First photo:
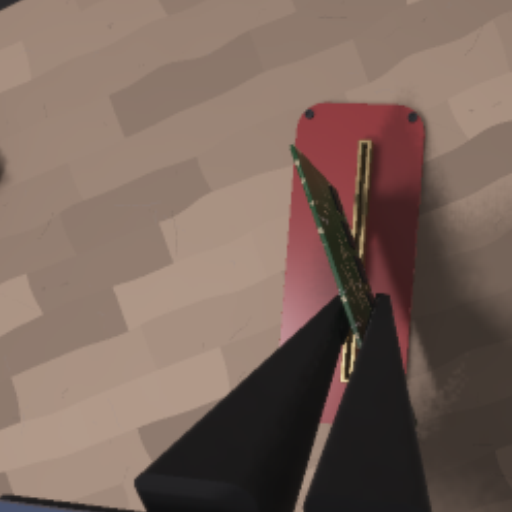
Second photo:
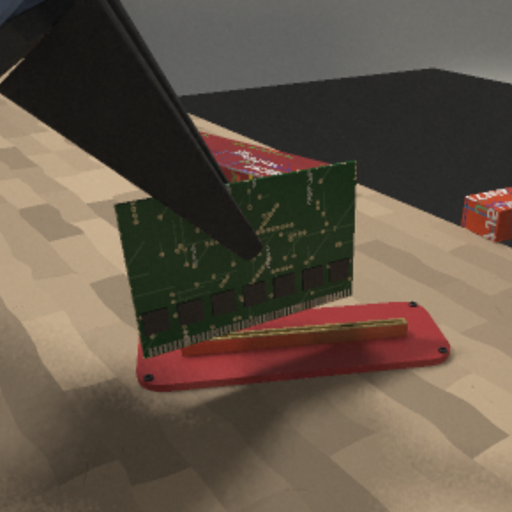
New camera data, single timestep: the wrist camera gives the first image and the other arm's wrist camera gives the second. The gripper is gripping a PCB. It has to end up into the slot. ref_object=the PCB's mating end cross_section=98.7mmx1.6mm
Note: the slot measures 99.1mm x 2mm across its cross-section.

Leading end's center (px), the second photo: (256, 324)
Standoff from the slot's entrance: 11 mm

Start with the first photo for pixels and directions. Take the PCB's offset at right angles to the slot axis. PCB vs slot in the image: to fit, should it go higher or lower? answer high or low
high

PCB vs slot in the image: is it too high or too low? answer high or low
low

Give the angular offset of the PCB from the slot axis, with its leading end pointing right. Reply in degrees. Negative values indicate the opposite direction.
0

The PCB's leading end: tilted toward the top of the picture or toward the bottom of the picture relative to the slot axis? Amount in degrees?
0 degrees
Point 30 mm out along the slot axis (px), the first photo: (339, 251)

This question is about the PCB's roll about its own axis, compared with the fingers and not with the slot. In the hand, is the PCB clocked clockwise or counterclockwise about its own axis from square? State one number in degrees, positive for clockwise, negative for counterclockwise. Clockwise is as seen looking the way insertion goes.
-24
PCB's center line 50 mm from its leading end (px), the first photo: (350, 300)
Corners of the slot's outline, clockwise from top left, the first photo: (362, 148), (366, 148), (349, 373), (344, 373)

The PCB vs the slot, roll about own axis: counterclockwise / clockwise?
Counterclockwise

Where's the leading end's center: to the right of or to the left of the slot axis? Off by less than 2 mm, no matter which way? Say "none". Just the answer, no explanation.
Right

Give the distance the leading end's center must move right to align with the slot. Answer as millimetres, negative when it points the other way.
-10
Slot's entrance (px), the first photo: (355, 261)
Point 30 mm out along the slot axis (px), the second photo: (295, 266)
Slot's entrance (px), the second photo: (296, 329)
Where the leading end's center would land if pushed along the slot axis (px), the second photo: (258, 346)
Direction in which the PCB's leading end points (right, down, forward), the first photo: [0.13, 0.01, 0.99]
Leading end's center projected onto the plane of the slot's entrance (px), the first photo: (379, 307)
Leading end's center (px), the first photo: (375, 306)
